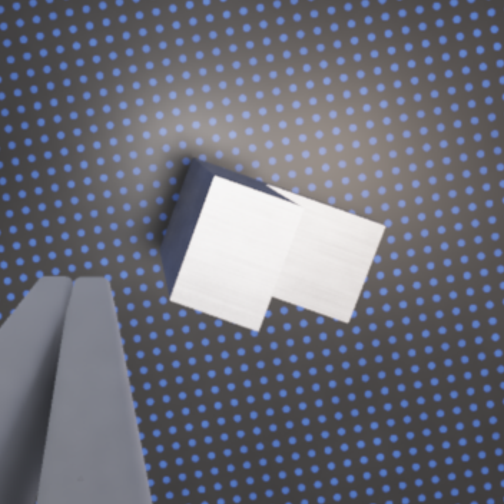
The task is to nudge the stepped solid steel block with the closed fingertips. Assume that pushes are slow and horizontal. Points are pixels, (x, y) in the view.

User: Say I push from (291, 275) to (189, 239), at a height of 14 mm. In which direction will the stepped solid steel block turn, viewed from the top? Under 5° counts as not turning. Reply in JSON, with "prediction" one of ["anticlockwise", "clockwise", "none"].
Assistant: {"prediction": "clockwise"}
